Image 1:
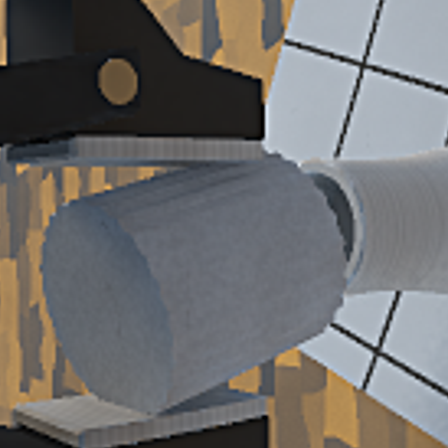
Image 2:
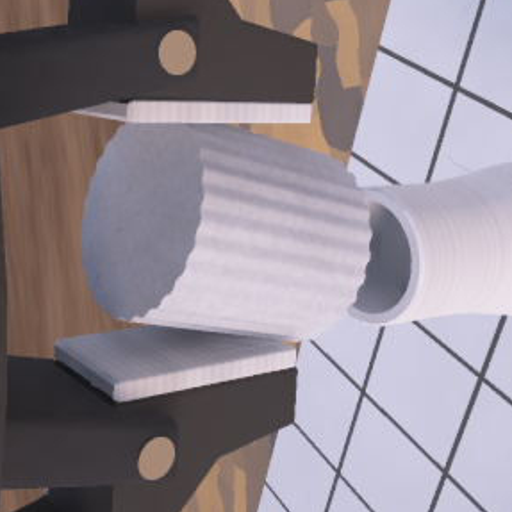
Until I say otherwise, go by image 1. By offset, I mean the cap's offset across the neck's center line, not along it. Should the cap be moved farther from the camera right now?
Yes
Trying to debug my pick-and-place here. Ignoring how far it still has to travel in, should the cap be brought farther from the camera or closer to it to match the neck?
Farther
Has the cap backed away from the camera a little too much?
No
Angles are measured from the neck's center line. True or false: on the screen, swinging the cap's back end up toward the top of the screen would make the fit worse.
False
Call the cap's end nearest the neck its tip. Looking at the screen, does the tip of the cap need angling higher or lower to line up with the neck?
Lower
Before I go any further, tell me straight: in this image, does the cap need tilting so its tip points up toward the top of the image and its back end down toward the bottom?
No
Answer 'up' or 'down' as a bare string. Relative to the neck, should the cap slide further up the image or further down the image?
up
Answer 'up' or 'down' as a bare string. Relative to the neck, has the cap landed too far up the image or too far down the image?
down
